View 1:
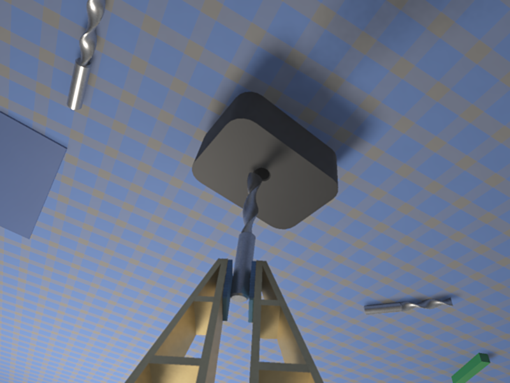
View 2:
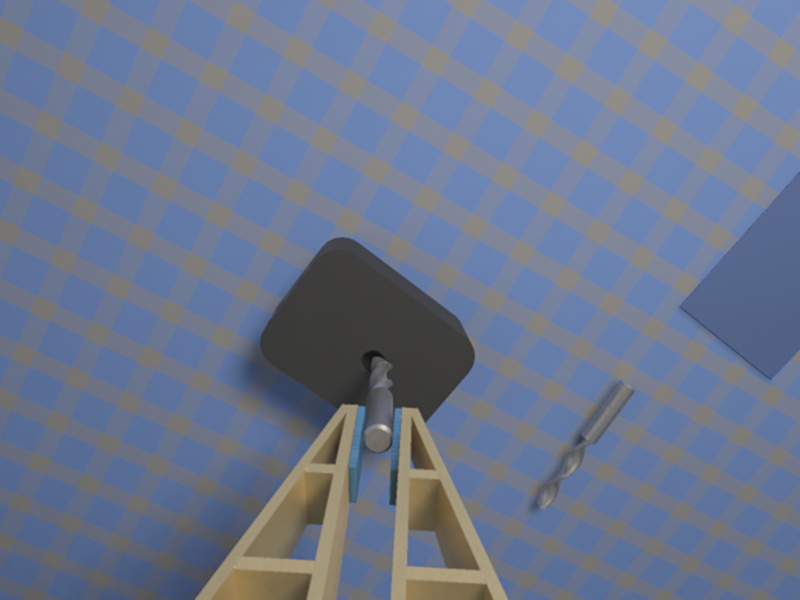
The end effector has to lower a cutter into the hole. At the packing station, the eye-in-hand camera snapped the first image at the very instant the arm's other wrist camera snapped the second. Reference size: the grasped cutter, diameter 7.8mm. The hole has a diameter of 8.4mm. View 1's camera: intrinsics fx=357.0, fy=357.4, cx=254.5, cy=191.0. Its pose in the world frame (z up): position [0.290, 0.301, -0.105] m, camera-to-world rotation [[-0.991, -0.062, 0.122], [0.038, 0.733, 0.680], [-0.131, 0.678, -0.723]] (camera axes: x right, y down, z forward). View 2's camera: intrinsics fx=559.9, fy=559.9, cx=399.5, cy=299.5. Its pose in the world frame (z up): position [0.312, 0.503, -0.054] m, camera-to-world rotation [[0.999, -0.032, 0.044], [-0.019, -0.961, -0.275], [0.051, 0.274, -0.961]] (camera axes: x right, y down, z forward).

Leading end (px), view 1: (255,176)
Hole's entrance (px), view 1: (261,174)
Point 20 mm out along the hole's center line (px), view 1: (257,200)
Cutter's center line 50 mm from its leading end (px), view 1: (244,258)
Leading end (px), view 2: (381,363)
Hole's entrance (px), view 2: (372,362)
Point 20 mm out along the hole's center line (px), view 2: (372,384)
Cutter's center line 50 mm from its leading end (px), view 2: (379,413)
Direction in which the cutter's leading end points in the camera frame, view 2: [-0.02, -0.17, 0.99]
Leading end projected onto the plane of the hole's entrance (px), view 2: (381,362)
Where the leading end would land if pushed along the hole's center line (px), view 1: (255,174)
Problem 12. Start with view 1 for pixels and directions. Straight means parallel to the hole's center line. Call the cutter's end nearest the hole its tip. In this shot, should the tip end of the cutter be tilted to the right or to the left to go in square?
It should be tilted to the right.
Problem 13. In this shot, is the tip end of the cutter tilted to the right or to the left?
It's tilted to the left.
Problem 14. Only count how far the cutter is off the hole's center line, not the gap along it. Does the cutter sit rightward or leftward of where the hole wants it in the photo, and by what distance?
Leftward, 3.3 mm
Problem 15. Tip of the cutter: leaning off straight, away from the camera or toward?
Toward
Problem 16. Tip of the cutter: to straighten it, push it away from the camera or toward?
Away
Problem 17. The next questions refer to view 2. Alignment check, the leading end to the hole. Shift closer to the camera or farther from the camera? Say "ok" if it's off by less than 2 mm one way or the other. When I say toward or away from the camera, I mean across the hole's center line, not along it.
ok
